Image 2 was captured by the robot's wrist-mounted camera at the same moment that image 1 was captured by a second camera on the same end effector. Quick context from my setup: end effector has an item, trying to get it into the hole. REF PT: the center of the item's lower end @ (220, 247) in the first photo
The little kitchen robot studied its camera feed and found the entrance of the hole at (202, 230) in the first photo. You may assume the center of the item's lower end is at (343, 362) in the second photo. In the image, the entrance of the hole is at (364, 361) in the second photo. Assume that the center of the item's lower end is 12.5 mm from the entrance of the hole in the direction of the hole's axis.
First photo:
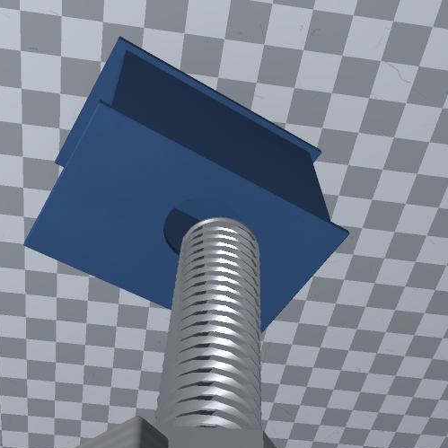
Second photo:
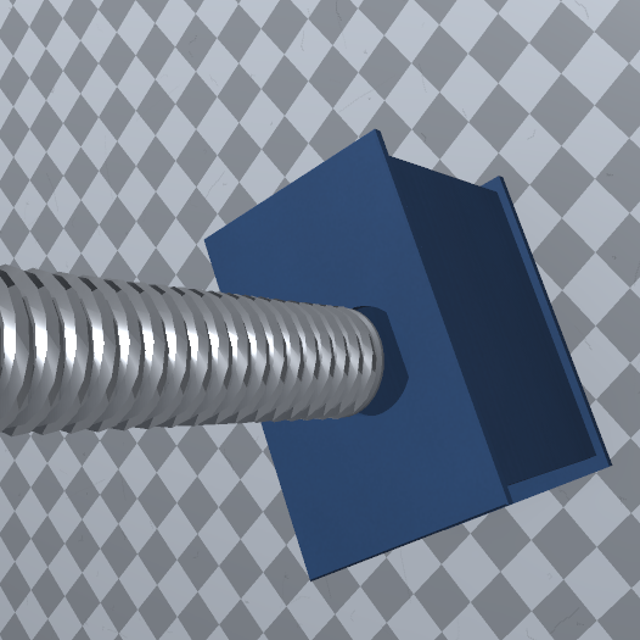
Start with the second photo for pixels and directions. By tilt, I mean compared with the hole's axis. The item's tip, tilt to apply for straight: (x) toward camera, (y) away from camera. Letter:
y
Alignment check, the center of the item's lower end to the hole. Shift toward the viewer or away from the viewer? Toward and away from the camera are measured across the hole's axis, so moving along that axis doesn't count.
away
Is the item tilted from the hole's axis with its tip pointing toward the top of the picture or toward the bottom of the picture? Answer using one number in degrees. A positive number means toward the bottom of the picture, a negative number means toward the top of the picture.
3
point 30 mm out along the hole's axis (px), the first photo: (203, 303)
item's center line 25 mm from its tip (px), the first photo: (215, 313)
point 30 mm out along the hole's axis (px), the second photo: (241, 365)
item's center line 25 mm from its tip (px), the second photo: (223, 358)
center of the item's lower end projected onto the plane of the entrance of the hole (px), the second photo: (387, 361)
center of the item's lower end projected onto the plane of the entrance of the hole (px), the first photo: (218, 220)
